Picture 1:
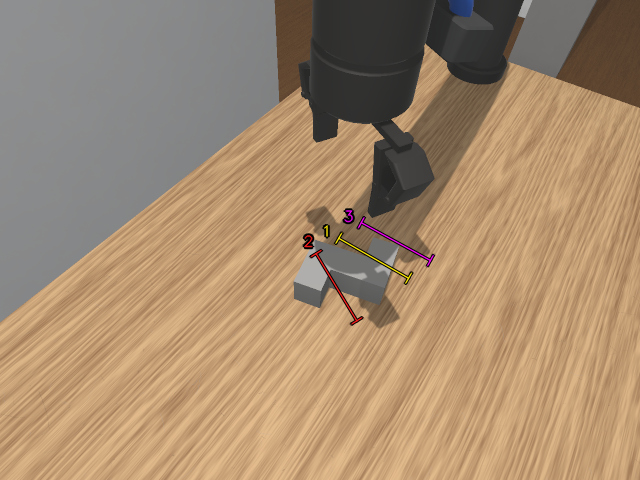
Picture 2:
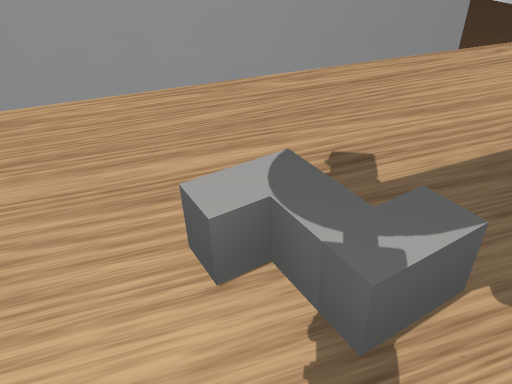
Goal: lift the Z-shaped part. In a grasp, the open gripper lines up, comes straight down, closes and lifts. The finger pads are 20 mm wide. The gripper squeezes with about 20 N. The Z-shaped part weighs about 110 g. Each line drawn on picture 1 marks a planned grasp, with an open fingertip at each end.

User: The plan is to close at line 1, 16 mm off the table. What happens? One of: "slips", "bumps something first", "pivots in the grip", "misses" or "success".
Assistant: success
